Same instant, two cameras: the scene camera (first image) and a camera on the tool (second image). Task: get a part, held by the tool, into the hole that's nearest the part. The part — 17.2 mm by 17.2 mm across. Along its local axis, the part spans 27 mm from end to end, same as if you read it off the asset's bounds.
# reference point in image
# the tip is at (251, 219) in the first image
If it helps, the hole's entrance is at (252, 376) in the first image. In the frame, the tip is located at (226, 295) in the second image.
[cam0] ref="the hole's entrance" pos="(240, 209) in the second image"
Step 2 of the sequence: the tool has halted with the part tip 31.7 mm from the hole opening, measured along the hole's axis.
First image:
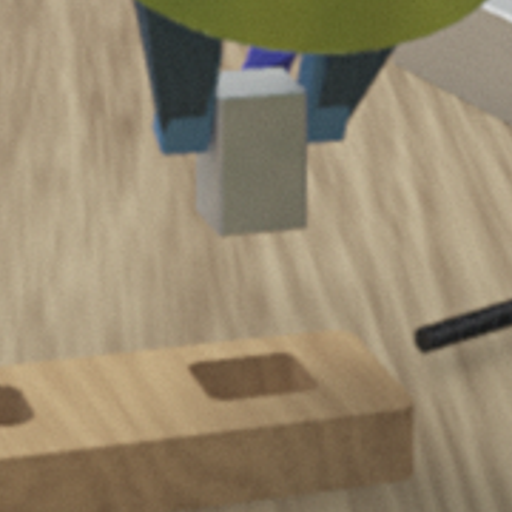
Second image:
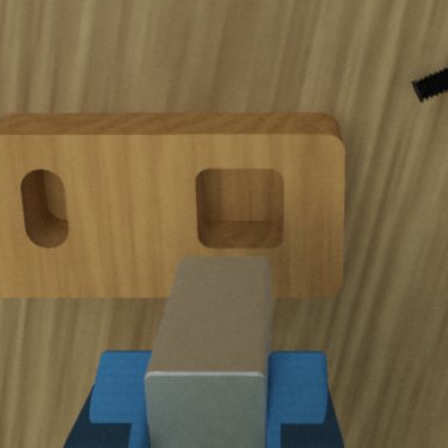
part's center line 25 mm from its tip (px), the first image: (250, 92)
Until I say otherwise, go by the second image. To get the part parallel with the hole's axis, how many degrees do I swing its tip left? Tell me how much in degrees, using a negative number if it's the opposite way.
0
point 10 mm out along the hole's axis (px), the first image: (252, 327)
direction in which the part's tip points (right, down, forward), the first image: [-0.05, 0.94, 0.33]
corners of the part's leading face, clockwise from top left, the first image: (194, 209), (282, 201), (308, 229), (218, 238)
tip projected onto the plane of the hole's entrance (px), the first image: (252, 375)
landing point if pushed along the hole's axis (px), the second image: (240, 208)
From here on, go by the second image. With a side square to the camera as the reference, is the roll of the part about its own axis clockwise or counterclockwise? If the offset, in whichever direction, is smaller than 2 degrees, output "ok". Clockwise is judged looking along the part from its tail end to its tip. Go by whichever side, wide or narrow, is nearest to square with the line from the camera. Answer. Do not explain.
counterclockwise
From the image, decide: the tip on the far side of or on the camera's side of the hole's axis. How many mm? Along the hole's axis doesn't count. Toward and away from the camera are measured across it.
camera's side, 0.2 mm
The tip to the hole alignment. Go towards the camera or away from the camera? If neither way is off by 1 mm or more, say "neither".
neither
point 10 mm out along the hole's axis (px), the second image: (236, 232)
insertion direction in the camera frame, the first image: [-0.05, 0.94, 0.33]
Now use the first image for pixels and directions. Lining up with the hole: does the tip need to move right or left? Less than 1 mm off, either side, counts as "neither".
neither
